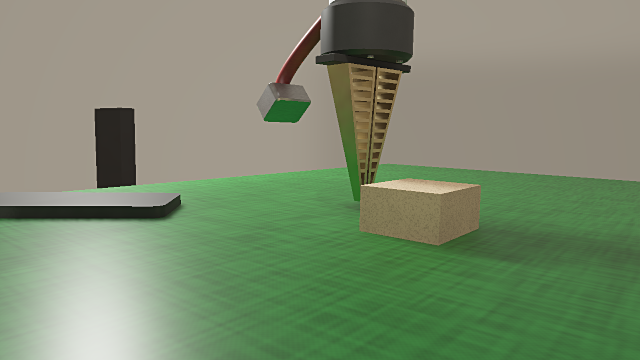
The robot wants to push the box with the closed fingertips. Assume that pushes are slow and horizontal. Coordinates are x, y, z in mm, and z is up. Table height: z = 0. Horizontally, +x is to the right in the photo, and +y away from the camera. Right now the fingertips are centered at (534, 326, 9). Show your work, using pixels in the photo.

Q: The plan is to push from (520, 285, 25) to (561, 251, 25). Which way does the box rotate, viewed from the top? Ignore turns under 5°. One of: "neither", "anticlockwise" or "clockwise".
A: Center of mass: (421, 207)
Path: (349, 188) to (412, 195)
Looking along the push, its line passes 10 mm right of the center of mass.
Pushing on the right turns it counterclockwise.
Answer: anticlockwise
